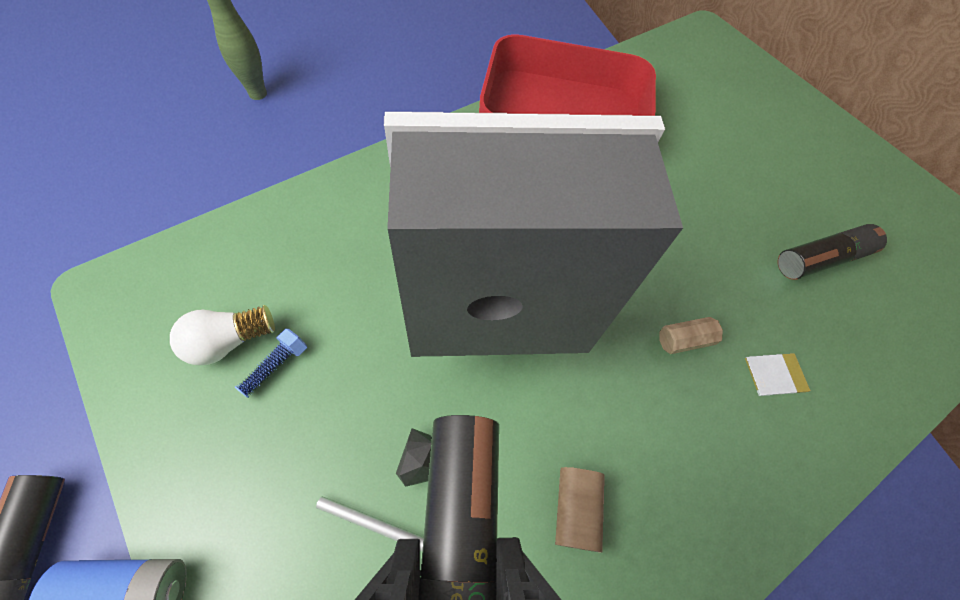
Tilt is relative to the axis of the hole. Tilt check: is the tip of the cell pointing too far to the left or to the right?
right
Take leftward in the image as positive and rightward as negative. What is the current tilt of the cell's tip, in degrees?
-5°
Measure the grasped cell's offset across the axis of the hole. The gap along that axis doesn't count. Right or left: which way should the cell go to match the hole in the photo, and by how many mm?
Right, 12.1 mm
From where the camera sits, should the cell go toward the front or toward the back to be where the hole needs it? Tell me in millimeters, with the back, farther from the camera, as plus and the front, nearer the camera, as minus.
+16.9 mm
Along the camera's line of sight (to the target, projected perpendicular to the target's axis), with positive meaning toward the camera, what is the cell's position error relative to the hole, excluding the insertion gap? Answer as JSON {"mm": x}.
{"mm": 16.9}
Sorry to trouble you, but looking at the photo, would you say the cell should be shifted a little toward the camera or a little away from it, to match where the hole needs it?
away
